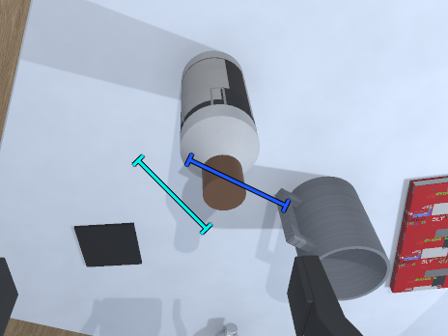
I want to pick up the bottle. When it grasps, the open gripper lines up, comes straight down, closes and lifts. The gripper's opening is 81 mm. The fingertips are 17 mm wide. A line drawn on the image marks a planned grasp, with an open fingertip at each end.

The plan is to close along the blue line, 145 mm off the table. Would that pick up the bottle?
Yes
